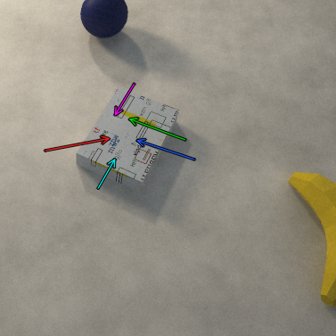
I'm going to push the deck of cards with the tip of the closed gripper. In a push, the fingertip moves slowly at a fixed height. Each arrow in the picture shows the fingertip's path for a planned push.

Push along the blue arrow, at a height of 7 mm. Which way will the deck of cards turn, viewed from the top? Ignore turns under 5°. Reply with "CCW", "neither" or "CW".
neither
